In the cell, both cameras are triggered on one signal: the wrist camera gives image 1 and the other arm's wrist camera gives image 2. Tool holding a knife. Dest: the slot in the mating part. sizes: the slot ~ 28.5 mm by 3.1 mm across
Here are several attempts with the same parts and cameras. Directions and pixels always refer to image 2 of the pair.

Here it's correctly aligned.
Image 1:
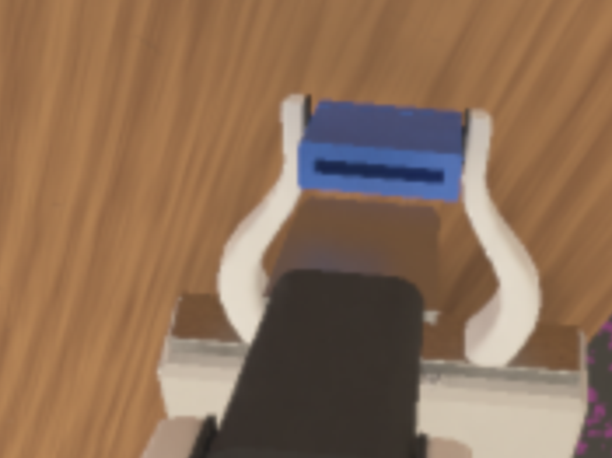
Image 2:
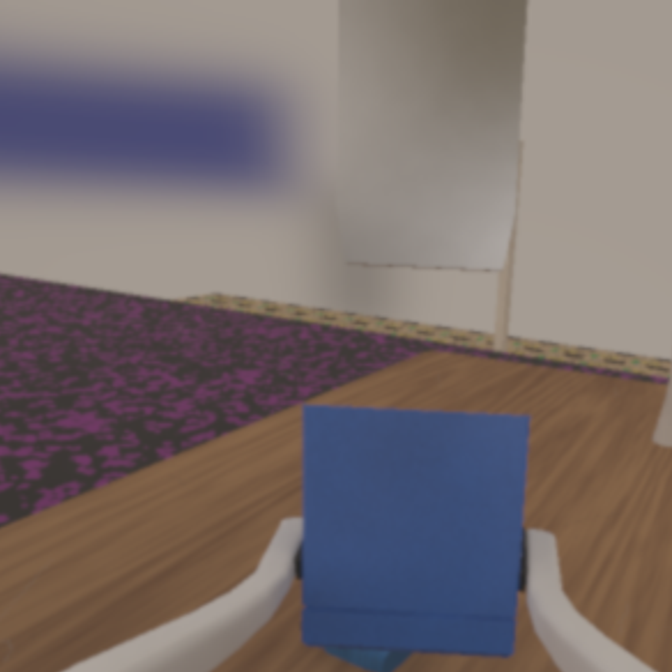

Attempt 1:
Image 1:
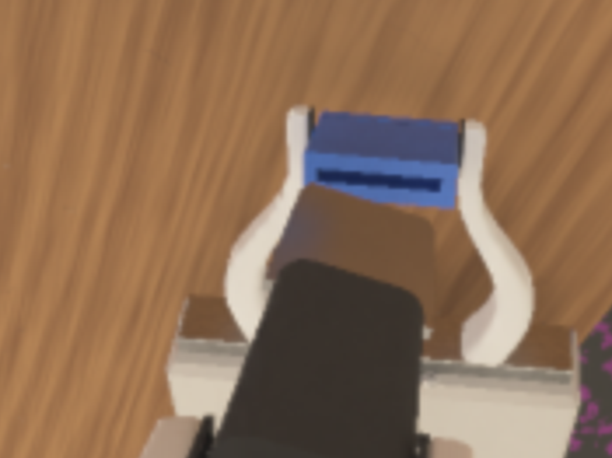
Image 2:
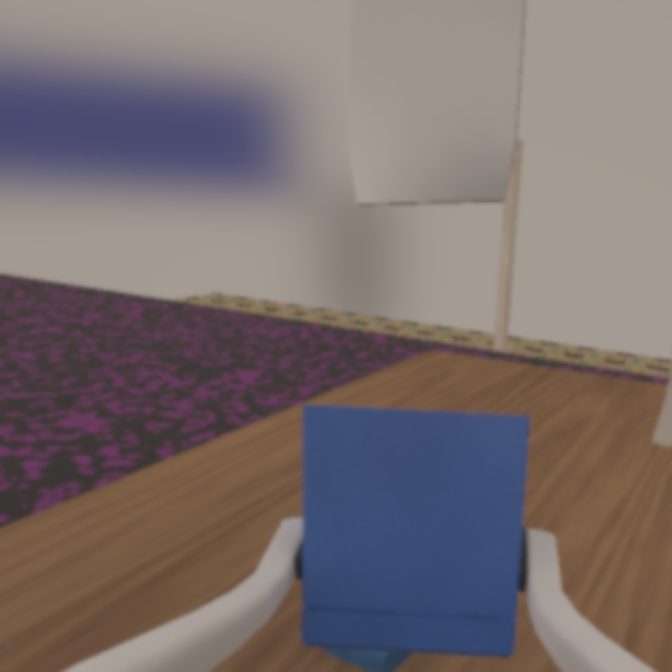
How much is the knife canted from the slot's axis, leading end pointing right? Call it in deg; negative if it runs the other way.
0
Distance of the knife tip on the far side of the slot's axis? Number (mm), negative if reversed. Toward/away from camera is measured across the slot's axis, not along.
5.4
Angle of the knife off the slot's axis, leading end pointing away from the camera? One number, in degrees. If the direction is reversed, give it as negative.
0
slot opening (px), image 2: (418,410)
